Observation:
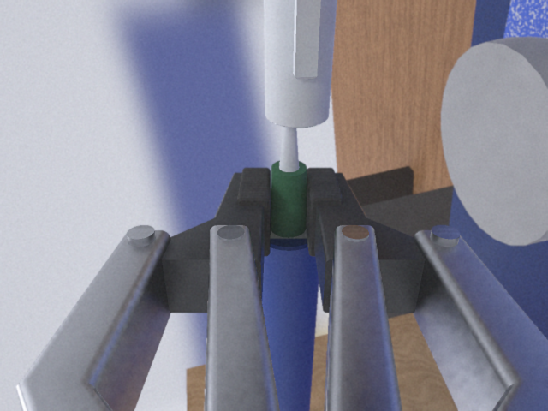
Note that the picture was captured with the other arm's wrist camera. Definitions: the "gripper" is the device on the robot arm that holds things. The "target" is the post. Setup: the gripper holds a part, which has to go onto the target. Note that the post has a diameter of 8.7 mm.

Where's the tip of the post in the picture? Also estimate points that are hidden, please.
(289, 121)
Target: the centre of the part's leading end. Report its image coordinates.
(297, 116)
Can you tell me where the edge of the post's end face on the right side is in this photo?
(296, 121)
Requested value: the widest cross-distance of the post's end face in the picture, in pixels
13 px
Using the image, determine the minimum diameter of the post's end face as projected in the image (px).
5 px
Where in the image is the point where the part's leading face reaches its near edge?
(297, 128)
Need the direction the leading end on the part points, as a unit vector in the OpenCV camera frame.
[0.00, 0.84, 0.55]
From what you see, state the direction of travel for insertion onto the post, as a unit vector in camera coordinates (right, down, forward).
[0.00, 0.84, 0.55]
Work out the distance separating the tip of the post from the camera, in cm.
9.0 cm
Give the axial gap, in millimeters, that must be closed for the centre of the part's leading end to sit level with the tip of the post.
1.1 mm
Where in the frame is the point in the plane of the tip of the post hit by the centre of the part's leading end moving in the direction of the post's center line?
(296, 121)
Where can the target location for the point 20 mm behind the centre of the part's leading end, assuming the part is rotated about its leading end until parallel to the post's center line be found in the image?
(299, 9)
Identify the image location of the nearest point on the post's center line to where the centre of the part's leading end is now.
(290, 116)
